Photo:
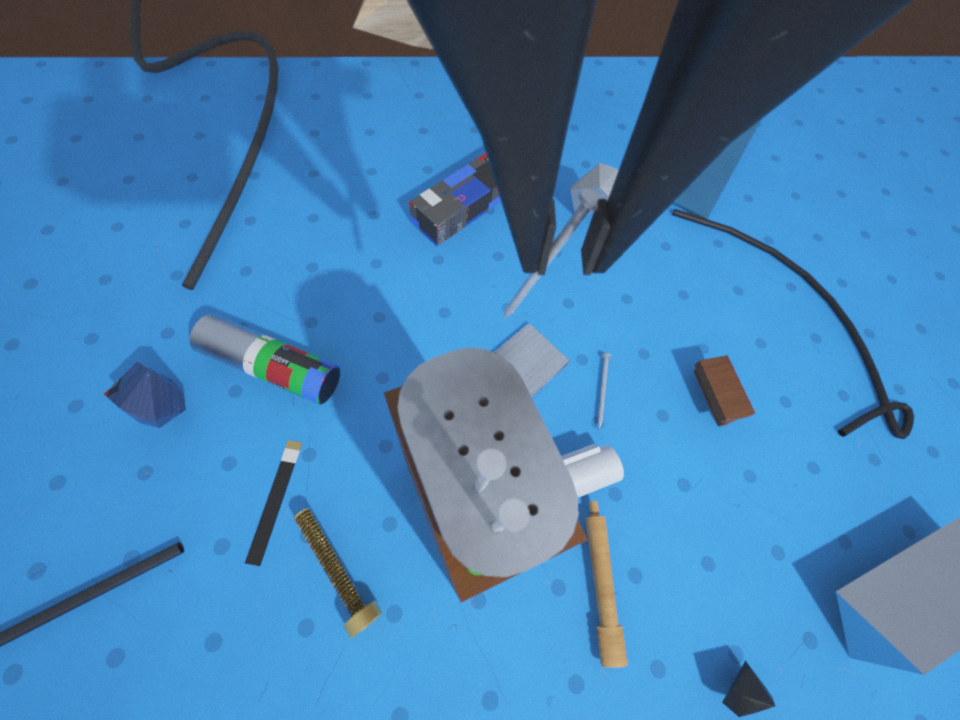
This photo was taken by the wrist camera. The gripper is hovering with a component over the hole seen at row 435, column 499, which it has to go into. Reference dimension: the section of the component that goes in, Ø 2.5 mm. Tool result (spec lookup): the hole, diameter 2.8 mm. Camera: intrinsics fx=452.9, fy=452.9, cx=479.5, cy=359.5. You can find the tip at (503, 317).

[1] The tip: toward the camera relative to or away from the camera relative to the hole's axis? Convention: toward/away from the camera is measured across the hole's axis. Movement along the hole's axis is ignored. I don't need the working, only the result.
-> Away

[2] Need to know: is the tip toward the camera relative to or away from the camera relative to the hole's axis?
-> Away

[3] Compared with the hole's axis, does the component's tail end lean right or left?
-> Right

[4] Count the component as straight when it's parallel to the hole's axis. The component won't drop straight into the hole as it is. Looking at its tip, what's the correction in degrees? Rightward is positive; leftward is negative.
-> +15°

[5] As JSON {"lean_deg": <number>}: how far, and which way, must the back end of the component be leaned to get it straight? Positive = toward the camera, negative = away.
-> {"lean_deg": 14}

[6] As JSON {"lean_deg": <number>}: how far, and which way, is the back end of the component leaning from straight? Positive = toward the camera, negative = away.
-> {"lean_deg": -14}
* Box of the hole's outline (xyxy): [493, 430, 504, 441]
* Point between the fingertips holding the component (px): (562, 263)
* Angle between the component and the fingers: 26 degrees
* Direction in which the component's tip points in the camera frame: [-0.39, 0.51, 0.77]
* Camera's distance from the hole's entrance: 11.5 cm
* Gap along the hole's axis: 2 mm
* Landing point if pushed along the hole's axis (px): (502, 320)
